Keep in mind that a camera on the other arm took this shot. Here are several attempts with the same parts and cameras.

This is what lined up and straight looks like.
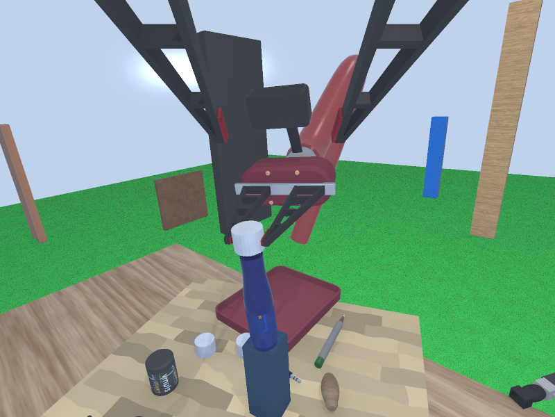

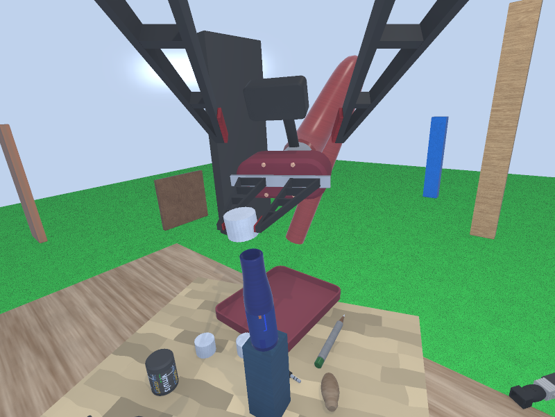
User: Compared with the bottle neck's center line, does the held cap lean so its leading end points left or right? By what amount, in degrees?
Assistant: Right, 2 degrees

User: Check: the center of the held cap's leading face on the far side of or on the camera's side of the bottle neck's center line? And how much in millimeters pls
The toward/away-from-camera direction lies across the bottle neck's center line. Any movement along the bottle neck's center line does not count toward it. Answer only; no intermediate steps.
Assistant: Far side, 3.5 mm

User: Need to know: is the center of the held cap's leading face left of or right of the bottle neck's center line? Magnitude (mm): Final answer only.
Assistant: Left, 3.3 mm

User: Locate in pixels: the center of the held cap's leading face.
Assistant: x=243, y=234

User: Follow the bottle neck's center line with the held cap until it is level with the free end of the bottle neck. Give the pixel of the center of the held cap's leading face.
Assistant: x=246, y=253

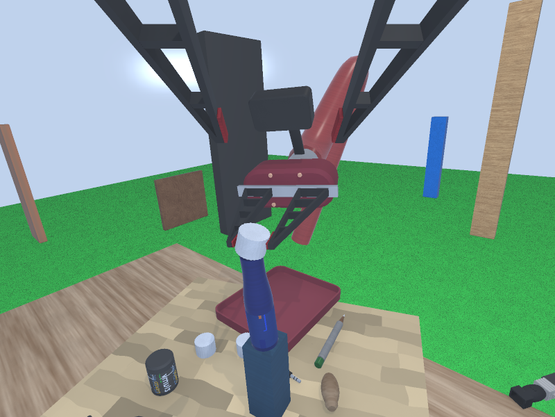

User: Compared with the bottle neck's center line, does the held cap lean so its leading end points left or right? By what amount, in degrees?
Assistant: Left, 18 degrees

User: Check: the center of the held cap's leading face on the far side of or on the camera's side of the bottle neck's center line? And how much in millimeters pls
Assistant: Camera's side, 0.2 mm

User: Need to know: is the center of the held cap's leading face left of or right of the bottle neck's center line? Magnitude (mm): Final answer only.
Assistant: Left, 0.1 mm

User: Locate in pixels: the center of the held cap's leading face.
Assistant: x=250, y=250

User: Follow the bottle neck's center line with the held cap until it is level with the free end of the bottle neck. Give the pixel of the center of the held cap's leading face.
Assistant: x=251, y=254

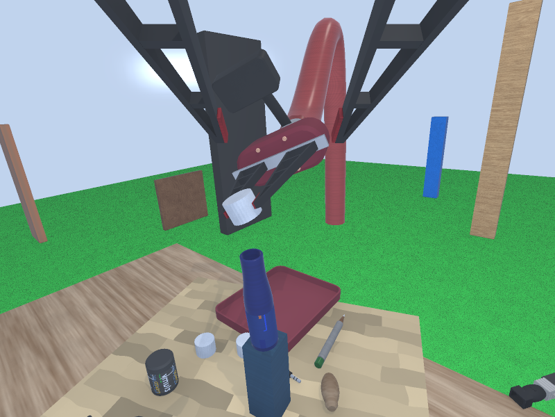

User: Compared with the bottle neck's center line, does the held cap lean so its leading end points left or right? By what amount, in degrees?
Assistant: Right, 19 degrees

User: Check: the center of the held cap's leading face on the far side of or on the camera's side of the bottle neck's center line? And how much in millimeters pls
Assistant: Far side, 5.2 mm

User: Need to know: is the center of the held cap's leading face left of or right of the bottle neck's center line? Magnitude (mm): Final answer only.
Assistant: Right, 2.1 mm

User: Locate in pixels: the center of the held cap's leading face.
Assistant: x=247, y=216

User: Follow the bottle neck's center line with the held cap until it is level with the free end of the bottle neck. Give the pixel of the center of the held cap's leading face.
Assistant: x=253, y=250

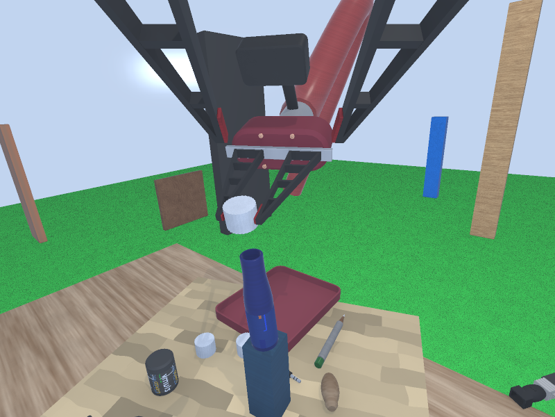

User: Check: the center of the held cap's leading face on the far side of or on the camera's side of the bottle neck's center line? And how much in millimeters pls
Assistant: Far side, 1.7 mm

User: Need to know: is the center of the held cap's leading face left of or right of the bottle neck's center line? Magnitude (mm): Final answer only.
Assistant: Left, 2.7 mm

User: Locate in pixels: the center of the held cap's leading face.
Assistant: x=242, y=223

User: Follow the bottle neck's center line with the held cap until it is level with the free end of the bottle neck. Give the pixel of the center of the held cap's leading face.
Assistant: x=247, y=254

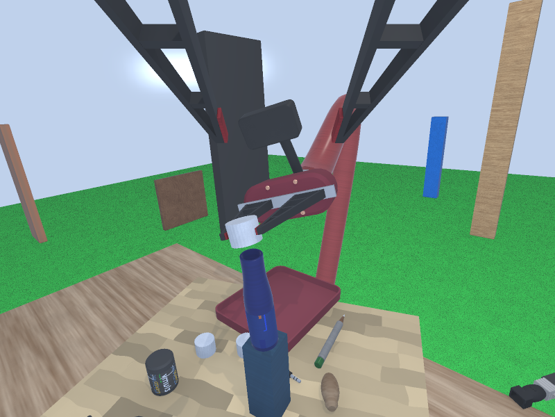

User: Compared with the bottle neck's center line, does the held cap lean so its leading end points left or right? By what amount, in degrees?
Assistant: Right, 6 degrees

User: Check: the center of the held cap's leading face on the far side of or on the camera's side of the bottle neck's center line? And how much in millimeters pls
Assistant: Camera's side, 4.5 mm

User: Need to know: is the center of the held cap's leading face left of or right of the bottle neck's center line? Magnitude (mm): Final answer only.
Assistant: Left, 1.6 mm

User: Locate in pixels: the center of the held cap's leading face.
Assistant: x=247, y=242

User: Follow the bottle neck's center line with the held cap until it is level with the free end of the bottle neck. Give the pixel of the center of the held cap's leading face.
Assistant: x=249, y=257

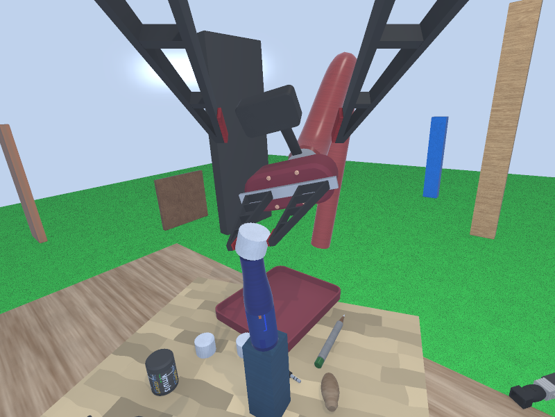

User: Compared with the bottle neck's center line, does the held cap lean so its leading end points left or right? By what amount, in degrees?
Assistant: Left, 18 degrees

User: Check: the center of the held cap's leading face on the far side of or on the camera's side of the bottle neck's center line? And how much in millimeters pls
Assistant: Camera's side, 0.3 mm

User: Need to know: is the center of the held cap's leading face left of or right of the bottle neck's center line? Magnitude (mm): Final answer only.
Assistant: Right, 0.1 mm

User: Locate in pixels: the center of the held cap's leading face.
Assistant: x=250, y=250

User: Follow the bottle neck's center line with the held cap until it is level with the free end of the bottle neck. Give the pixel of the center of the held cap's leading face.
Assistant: x=251, y=254

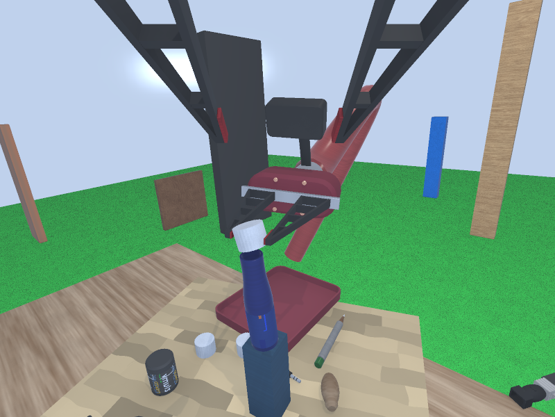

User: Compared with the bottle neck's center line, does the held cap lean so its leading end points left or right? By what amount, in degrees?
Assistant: Right, 8 degrees

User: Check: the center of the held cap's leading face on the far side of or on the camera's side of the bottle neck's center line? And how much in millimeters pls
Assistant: Far side, 0.1 mm

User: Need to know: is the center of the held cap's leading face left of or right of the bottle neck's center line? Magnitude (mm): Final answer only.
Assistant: Right, 3.2 mm

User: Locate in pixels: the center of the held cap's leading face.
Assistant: x=253, y=245

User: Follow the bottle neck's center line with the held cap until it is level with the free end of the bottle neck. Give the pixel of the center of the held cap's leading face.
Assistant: x=255, y=253
